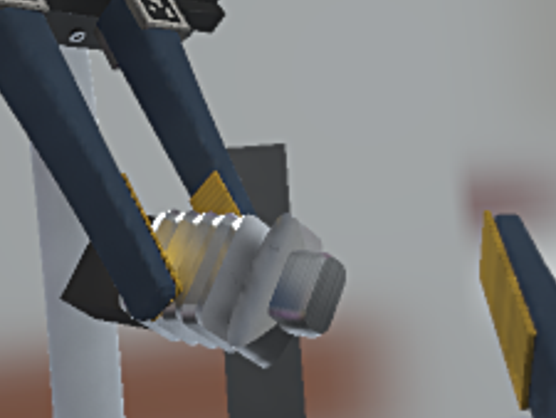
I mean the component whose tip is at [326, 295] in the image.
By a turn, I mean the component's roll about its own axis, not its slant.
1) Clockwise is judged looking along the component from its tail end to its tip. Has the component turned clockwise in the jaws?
No

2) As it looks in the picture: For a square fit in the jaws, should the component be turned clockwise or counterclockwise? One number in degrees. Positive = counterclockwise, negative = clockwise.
+31

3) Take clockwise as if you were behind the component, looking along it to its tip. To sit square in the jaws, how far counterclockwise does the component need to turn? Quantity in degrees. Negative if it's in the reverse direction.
-31
